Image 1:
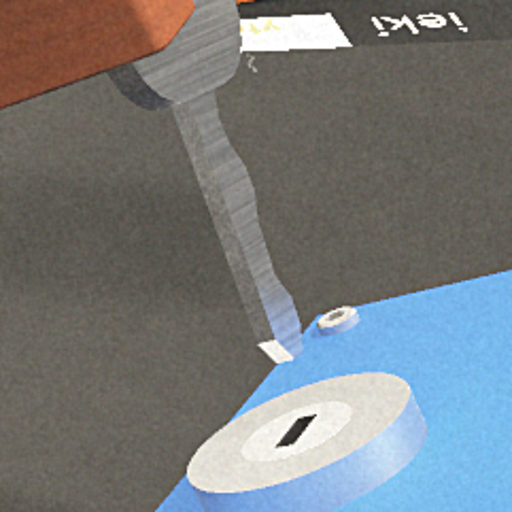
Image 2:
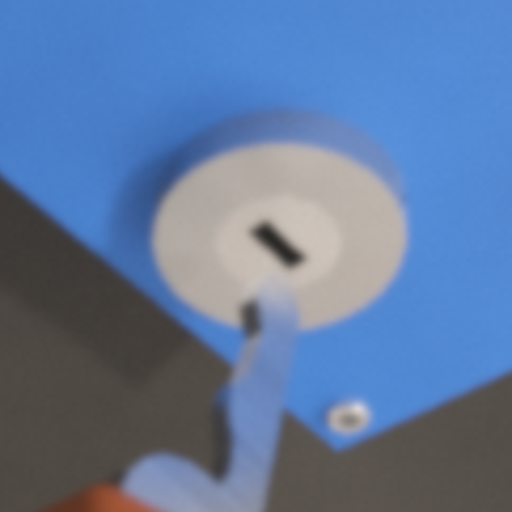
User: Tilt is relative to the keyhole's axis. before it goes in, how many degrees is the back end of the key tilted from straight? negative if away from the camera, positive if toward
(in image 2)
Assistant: +7.3°
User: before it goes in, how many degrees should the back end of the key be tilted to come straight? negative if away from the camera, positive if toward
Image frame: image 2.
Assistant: -7.3°
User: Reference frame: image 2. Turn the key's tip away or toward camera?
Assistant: toward
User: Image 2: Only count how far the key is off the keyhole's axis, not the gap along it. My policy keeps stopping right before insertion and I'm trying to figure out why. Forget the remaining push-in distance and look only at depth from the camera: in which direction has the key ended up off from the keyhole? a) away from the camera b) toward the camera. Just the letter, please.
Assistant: b
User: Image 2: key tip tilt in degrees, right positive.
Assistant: 6.4
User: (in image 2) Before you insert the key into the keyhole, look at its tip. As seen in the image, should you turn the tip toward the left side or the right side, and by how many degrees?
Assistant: The left side, 6.4 degrees
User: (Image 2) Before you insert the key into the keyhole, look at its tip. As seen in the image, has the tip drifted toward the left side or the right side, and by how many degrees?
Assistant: The right side, 6.4 degrees
